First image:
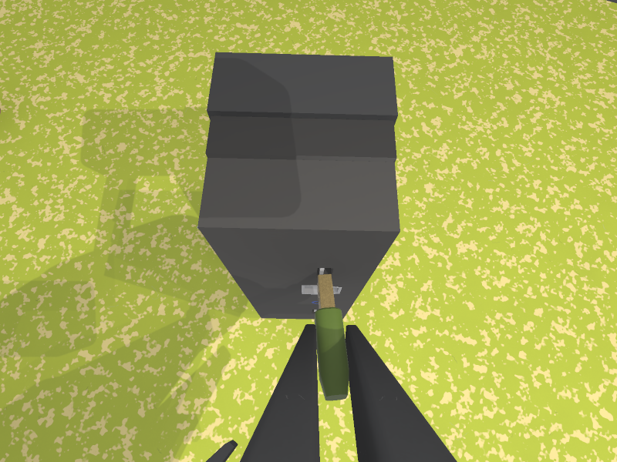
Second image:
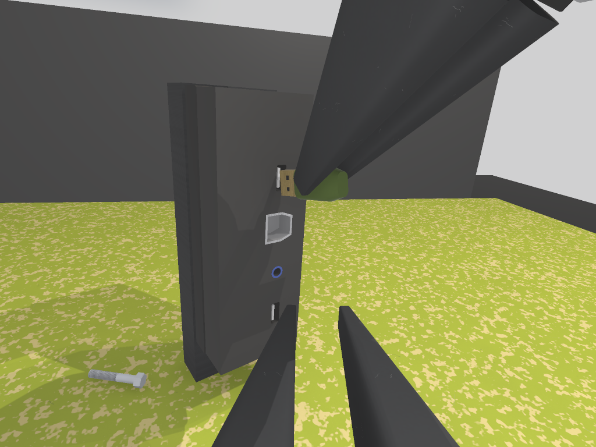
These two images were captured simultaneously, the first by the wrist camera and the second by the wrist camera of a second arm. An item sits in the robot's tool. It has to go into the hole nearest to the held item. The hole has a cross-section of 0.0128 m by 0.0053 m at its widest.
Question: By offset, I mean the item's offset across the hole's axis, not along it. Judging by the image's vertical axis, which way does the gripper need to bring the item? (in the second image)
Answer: Up
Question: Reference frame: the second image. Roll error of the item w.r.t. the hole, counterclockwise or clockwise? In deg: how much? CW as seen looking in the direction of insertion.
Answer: 1° counterclockwise
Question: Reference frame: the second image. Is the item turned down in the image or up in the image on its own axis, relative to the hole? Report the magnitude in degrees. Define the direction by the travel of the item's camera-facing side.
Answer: 1° down
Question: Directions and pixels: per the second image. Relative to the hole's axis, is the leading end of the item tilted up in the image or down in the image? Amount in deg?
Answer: 12° down
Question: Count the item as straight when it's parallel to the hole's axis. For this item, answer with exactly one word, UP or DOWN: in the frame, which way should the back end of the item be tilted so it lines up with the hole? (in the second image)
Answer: DOWN
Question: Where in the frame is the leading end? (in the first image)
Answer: (324, 281)
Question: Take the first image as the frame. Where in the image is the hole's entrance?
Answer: (324, 273)
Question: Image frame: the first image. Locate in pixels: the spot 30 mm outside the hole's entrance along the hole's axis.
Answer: (324, 365)
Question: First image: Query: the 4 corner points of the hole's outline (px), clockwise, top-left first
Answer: (317, 267), (333, 268), (330, 278), (316, 278)
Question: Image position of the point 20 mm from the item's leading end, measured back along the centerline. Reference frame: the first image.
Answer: (330, 339)
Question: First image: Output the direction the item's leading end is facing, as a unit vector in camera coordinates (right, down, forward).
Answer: [-0.08, -0.85, 0.53]
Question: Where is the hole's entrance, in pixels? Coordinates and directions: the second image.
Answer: (281, 178)
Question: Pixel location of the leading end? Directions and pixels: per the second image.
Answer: (283, 182)
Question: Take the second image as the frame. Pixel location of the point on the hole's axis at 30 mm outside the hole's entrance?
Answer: (321, 192)
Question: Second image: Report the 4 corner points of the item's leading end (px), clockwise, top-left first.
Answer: (279, 170), (286, 169), (288, 194), (281, 195)
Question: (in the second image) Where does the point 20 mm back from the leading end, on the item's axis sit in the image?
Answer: (312, 183)
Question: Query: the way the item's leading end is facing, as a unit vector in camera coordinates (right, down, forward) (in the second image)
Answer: [-0.66, -0.11, 0.74]
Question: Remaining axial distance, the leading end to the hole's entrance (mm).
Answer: 3 mm
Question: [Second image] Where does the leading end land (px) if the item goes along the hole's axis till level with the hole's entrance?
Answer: (280, 181)
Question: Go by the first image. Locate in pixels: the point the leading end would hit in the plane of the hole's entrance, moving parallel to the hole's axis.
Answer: (324, 274)
